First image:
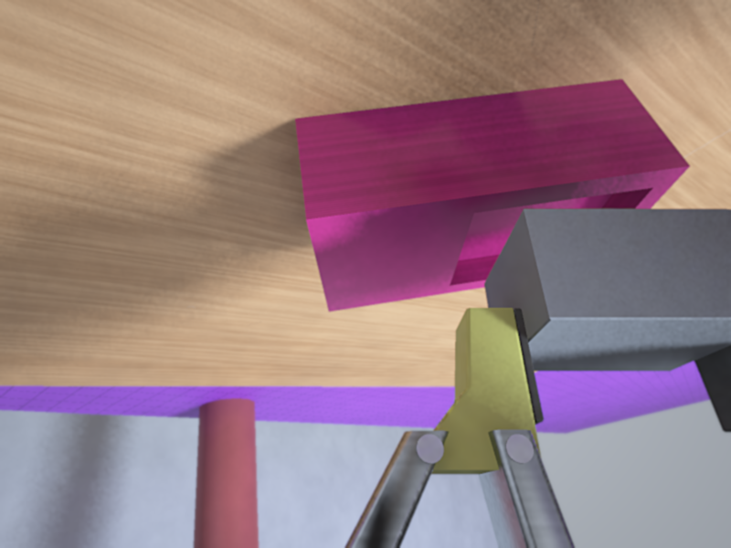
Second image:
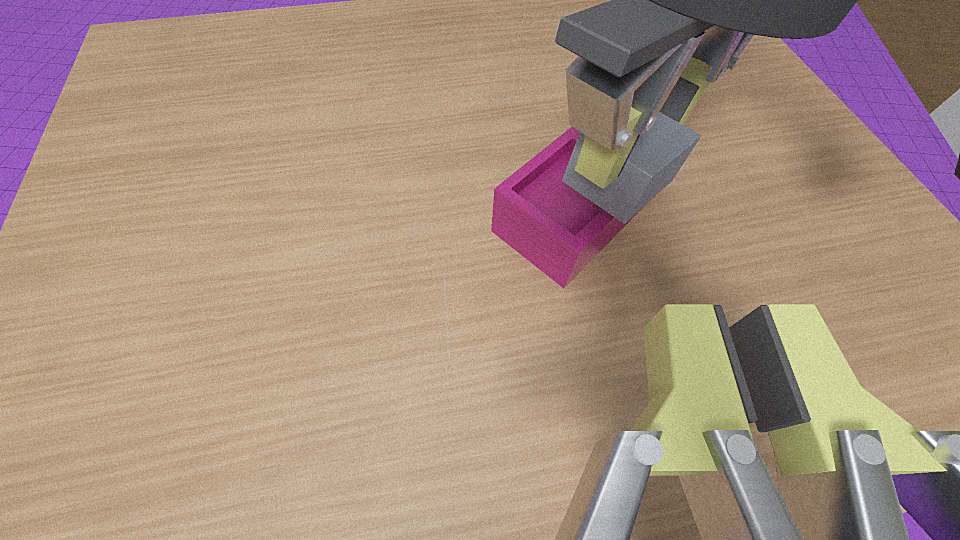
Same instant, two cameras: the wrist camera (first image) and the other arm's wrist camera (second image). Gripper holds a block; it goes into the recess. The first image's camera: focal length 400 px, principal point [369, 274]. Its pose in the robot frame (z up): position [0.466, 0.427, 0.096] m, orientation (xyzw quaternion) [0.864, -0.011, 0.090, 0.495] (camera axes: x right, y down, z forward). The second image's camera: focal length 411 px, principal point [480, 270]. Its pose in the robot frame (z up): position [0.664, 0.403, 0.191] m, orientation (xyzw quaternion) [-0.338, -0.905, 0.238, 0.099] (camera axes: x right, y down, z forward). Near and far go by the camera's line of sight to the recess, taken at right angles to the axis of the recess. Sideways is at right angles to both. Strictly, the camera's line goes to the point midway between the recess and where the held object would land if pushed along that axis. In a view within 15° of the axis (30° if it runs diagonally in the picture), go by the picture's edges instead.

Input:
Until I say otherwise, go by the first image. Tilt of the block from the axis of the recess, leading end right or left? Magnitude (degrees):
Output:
8 deg right
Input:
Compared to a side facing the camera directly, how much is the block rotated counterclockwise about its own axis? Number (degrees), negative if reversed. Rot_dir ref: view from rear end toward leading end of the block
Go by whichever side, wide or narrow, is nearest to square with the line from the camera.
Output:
-33
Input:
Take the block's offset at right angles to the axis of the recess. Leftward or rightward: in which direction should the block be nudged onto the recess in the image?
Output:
Leftward
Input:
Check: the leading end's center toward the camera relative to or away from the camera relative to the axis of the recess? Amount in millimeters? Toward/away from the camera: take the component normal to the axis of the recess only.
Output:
17.1 mm toward
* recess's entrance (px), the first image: [538, 242]
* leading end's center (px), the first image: [588, 250]
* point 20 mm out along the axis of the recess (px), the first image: [565, 300]
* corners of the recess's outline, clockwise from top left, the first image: [474, 213], [653, 187], [586, 264], [449, 285]
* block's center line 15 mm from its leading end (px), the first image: [606, 307]
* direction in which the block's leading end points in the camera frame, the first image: [0.00, -0.87, 0.49]
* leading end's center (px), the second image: [618, 181]
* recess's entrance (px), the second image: [573, 183]
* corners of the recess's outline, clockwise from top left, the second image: [510, 188], [572, 138], [635, 177], [575, 235]
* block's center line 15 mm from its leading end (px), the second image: [632, 153]
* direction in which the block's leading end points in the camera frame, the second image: [-0.13, 0.60, 0.79]
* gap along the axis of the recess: 16.0 mm
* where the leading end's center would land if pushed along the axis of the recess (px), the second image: [607, 204]
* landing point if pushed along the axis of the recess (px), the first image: [562, 200]
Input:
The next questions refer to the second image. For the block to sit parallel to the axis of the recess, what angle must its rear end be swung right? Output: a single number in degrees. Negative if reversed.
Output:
-3
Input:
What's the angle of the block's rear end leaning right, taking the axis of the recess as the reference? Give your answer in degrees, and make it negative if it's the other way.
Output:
3
